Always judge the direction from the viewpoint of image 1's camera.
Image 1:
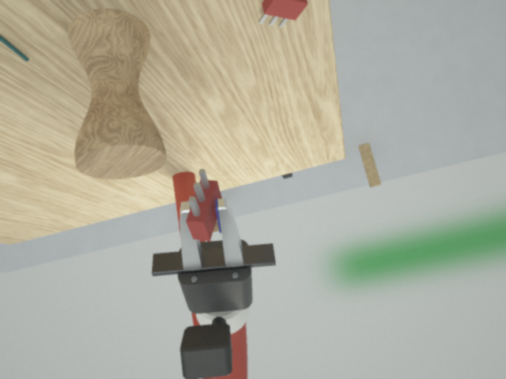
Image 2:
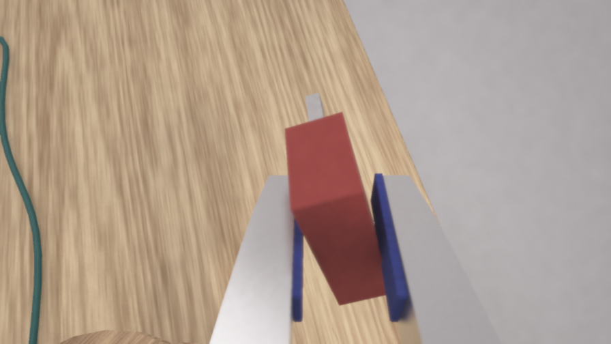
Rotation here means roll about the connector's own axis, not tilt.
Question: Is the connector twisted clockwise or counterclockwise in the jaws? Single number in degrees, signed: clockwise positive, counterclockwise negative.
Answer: 16.5
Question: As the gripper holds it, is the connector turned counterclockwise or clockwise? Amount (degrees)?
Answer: 16.5 degrees clockwise
